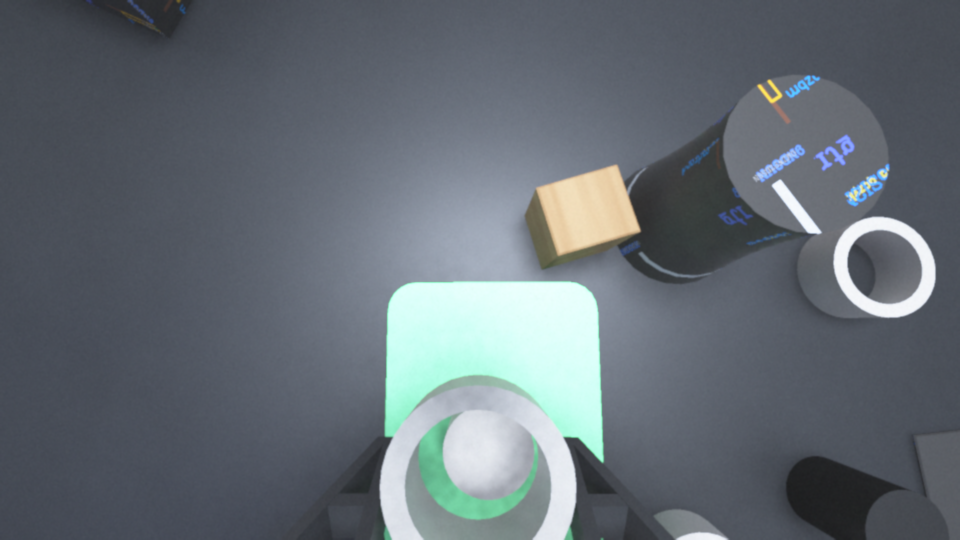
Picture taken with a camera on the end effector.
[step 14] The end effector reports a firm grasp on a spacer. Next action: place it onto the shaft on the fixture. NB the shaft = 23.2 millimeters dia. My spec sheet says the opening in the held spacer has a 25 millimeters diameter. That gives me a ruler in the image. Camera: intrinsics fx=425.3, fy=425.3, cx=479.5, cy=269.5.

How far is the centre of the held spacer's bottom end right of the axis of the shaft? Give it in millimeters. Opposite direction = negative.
-2.6
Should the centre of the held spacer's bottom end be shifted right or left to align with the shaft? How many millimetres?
Right, 2.6 mm
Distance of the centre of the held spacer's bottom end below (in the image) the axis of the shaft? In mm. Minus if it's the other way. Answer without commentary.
-4.8
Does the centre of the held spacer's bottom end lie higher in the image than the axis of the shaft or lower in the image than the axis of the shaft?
Higher
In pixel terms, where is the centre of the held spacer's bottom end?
(478, 455)
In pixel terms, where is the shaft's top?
(488, 451)
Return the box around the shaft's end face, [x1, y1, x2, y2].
[443, 404, 534, 499]
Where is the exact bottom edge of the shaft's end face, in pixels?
(488, 500)
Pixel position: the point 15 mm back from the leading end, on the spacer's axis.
(478, 482)
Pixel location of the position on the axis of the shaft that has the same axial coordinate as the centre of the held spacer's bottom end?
(490, 480)
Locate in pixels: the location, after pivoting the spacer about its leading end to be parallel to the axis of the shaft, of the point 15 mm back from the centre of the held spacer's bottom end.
(478, 482)
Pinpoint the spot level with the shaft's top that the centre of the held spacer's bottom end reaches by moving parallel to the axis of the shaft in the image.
(478, 431)
